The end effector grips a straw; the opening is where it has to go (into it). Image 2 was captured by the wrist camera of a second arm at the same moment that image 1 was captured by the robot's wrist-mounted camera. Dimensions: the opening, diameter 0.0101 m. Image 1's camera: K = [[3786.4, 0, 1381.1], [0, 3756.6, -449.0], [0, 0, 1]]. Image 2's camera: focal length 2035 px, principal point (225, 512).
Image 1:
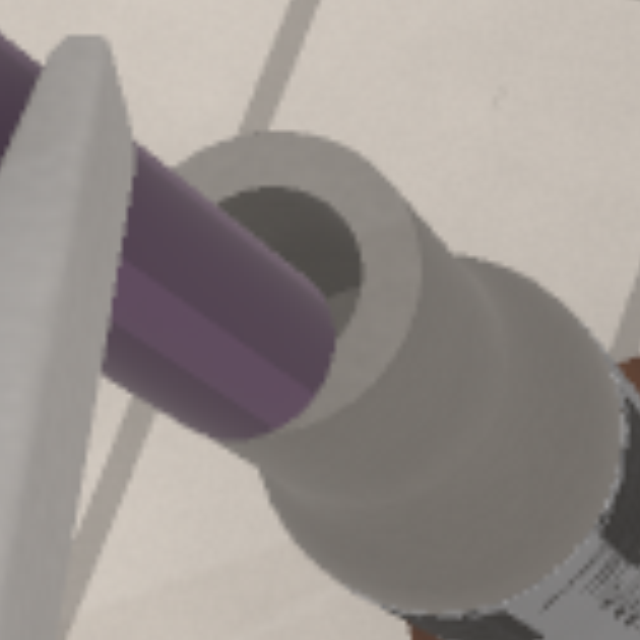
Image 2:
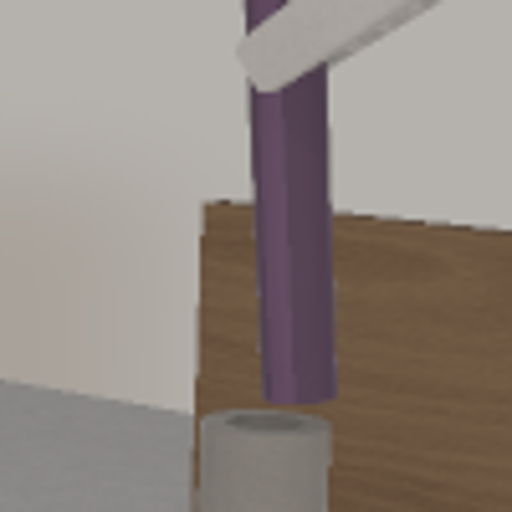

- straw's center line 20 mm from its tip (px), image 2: (293, 234)
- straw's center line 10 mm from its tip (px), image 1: (181, 305)
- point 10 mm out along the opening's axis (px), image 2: (269, 342)
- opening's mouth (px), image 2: (266, 422)
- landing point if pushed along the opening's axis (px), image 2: (298, 425)

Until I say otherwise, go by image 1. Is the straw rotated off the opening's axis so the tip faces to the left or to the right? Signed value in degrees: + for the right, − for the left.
5.8
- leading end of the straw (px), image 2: (299, 395)
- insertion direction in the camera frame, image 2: [-0.04, 0.97, 0.24]
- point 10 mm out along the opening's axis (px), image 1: (223, 246)
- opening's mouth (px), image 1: (264, 281)
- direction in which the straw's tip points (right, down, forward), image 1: [0.03, 0.41, 0.91]
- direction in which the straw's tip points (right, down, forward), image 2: [0.05, 0.95, 0.31]

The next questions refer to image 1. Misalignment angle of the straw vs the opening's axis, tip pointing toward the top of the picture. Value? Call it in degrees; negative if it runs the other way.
-3.2

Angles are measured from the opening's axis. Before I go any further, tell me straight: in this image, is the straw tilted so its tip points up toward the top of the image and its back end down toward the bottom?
No
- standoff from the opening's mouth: 4 mm
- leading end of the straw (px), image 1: (243, 349)

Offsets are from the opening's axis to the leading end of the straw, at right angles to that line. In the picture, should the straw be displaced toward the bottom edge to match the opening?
No

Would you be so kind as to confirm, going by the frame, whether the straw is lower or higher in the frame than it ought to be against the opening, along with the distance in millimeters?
Lower, 4 mm
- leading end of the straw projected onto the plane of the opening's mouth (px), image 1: (259, 361)
